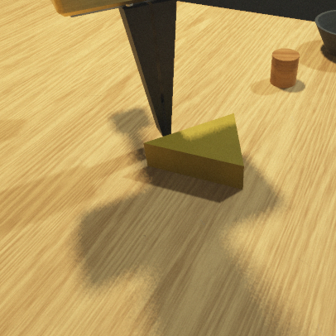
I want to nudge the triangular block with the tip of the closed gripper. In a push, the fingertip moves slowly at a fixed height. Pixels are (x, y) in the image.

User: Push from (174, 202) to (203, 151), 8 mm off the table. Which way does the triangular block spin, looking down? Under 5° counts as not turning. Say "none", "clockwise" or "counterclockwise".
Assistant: clockwise
